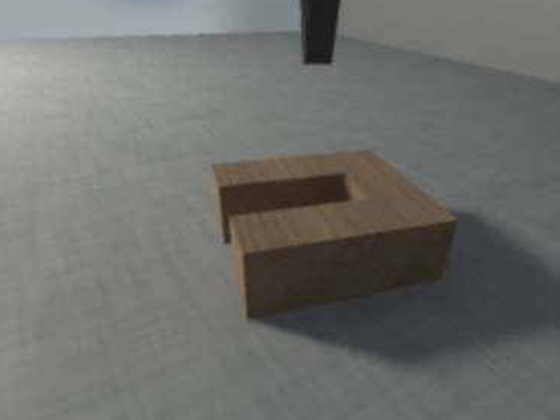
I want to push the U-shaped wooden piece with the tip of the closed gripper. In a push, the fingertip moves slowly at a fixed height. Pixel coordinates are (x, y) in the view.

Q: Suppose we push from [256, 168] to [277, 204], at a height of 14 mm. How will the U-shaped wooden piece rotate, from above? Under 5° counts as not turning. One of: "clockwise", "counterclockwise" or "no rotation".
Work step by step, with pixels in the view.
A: In the view, it goes mostly down.
The center of mass is at [328, 217]. Projected to the push's height, it's at [328, 223].
The push's line passes left of the center of mass.
Pushing down, left of the center of mass, turns it counterclockwise.
Answer: counterclockwise
